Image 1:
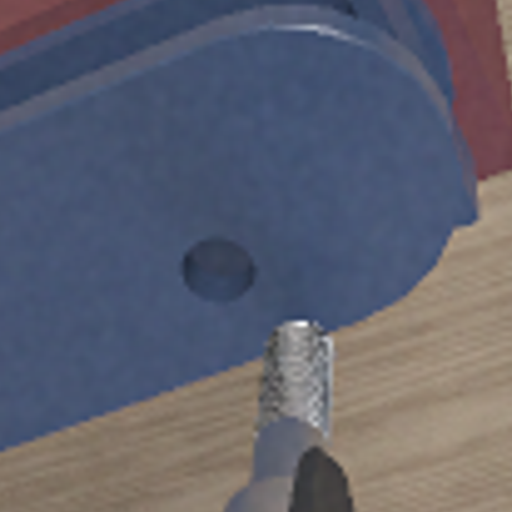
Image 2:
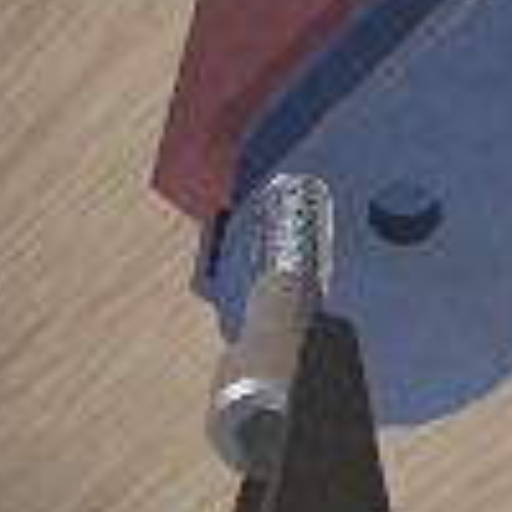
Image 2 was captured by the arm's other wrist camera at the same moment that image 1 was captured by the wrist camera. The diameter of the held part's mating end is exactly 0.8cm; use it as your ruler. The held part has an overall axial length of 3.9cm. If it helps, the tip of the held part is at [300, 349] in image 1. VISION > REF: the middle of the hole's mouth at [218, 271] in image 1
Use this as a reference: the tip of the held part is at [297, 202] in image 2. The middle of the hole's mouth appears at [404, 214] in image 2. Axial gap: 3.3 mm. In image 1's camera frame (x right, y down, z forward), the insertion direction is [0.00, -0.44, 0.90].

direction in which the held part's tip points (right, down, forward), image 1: [0.00, -0.44, 0.90]
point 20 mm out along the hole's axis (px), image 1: [200, 371]
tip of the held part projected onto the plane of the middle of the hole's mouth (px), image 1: [301, 333]
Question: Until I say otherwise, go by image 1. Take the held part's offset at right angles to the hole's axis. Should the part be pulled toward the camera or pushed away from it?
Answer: pulled
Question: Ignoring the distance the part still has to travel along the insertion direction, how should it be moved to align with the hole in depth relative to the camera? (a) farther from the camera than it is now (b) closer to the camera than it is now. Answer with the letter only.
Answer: b
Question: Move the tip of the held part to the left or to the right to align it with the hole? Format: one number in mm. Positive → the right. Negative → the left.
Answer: -10.2
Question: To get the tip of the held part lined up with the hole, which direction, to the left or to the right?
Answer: left
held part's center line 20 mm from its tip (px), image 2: [286, 311]
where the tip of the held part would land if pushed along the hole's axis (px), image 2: [299, 186]
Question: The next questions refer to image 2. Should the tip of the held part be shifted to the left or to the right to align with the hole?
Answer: right
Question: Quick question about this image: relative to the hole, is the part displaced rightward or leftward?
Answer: It's displaced leftward.
